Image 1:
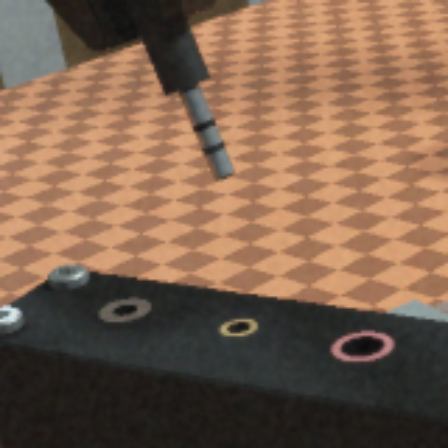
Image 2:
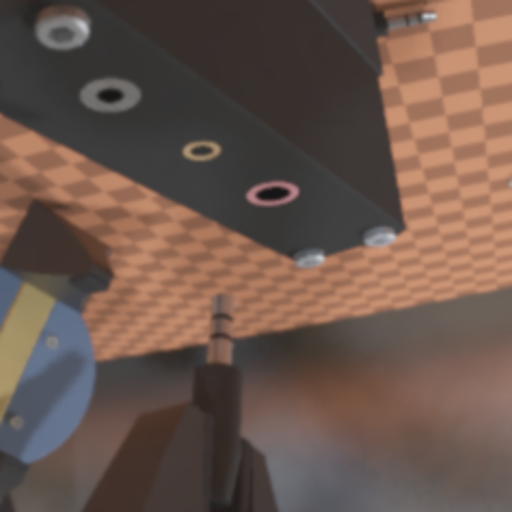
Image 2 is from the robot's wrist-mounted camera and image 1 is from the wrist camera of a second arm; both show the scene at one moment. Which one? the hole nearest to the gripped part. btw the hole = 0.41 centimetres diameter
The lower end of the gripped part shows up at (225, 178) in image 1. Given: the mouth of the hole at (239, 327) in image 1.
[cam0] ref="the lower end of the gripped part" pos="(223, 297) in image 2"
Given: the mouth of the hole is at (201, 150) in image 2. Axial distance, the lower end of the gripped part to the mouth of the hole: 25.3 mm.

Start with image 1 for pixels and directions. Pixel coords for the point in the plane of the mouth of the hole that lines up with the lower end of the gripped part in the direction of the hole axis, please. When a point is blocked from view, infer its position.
(252, 327)
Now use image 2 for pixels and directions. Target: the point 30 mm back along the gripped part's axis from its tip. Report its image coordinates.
(213, 475)
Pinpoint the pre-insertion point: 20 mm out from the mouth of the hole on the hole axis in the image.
(209, 262)
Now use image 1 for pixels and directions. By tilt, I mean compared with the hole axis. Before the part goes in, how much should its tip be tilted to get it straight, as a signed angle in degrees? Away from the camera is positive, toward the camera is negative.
+14°
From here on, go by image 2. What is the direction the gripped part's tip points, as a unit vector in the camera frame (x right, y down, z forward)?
[-0.03, -0.77, 0.64]
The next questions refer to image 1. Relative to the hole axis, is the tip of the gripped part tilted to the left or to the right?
right
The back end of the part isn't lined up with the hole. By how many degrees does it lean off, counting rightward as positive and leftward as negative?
-13°
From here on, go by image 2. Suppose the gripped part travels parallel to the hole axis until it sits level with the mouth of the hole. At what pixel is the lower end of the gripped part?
(212, 154)
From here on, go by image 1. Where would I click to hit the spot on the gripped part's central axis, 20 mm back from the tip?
(171, 46)
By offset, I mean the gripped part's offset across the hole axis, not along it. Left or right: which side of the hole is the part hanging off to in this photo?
right
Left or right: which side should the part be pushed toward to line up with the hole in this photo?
left
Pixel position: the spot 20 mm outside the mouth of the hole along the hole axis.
(217, 211)
